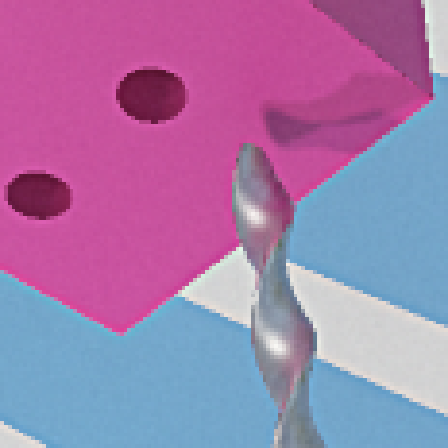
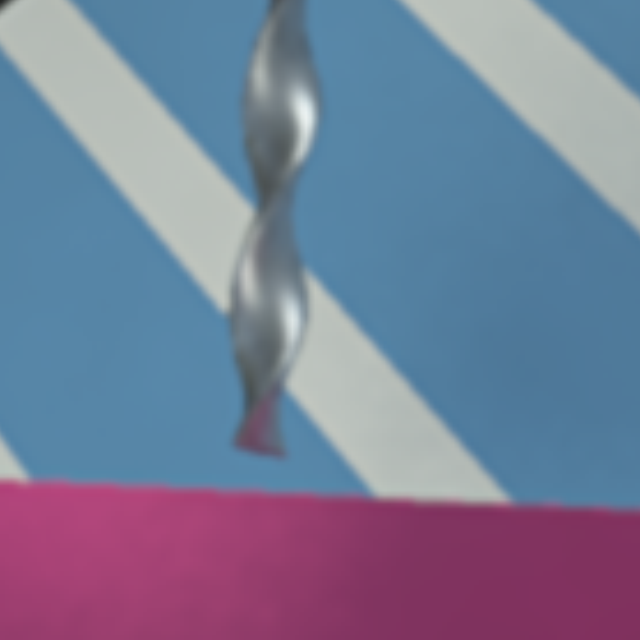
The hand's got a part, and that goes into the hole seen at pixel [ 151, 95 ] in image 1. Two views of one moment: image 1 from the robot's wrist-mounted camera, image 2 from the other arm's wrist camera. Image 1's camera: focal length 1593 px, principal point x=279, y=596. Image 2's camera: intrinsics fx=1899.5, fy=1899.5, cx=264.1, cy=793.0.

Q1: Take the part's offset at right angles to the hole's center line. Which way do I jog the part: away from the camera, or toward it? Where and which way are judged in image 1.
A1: toward
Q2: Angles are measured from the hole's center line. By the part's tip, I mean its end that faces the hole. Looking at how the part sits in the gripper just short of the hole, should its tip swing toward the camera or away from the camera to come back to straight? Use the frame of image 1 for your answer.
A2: Its tip should swing 3.5° away from the camera.
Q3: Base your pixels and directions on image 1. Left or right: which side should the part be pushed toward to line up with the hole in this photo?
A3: left
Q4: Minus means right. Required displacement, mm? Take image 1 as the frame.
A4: 11.3 mm
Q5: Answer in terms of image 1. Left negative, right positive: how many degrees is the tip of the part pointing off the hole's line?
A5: -5.8°
